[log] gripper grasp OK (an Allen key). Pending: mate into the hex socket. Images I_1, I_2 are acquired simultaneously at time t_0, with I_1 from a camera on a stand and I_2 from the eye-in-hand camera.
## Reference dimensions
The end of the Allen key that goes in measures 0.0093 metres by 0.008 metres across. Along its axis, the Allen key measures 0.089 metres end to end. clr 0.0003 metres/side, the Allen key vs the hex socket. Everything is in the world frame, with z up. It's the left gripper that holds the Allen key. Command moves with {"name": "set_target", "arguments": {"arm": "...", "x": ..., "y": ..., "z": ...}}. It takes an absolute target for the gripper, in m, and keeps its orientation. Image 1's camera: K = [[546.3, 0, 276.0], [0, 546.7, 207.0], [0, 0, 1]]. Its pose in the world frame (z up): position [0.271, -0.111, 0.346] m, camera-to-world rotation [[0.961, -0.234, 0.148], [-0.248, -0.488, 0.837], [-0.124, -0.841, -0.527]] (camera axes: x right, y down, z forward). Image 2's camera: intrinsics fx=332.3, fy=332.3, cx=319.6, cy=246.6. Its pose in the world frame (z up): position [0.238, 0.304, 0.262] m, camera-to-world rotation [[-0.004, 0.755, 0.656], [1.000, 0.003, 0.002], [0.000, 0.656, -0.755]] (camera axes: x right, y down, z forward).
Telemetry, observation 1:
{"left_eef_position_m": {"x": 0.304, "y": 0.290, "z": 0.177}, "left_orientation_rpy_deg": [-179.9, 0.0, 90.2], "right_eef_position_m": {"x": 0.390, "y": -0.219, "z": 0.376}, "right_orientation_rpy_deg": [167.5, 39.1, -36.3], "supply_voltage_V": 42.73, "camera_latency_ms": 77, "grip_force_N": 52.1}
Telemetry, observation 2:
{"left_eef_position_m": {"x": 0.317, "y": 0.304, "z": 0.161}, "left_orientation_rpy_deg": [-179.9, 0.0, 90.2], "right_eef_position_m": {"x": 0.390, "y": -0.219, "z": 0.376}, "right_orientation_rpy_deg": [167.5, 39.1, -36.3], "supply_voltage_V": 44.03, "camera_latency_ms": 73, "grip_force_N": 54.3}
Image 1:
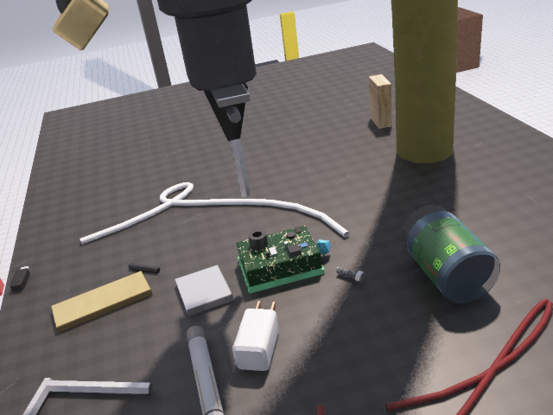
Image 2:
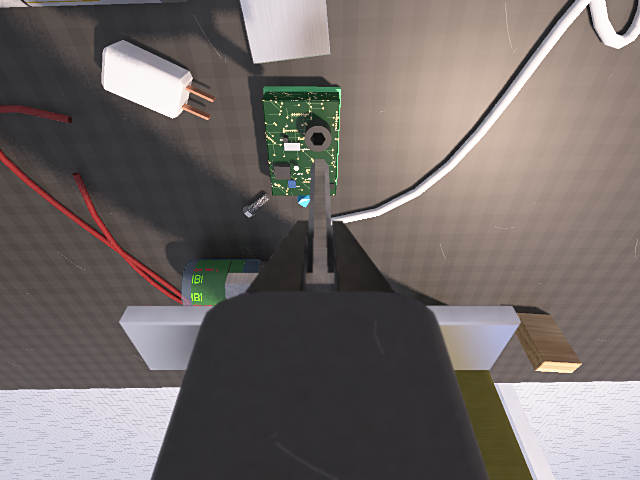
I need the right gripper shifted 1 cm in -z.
{"name": "set_target", "arguments": {"arm": "right", "x": 0.390, "y": -0.219, "z": 0.366}}
